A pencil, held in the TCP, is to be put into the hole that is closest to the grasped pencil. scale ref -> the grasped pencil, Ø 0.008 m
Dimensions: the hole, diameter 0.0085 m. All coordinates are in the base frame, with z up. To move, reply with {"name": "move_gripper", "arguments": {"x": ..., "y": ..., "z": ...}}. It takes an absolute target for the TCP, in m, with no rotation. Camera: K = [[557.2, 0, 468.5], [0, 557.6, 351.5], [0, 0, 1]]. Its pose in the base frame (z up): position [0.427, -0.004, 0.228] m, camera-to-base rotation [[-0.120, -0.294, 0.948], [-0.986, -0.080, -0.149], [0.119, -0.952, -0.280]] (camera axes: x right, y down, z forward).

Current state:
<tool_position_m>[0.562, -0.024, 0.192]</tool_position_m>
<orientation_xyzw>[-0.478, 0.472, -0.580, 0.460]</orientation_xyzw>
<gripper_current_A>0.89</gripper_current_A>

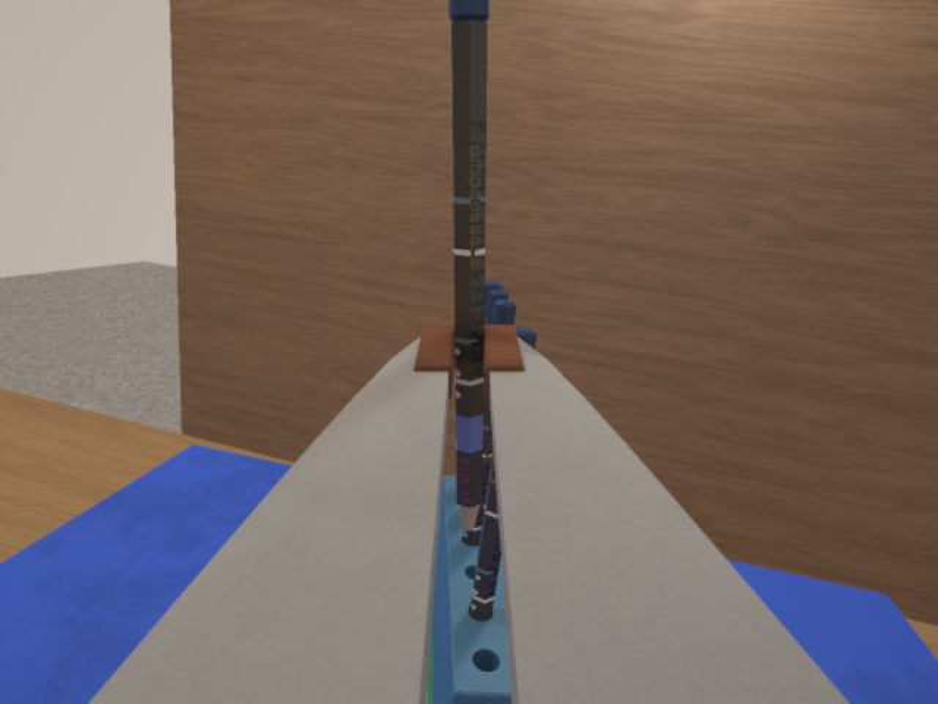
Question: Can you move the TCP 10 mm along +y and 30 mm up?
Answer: {"name": "move_gripper", "arguments": {"x": 0.562, "y": -0.014, "z": 0.222}}

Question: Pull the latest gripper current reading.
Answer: 0.89 A
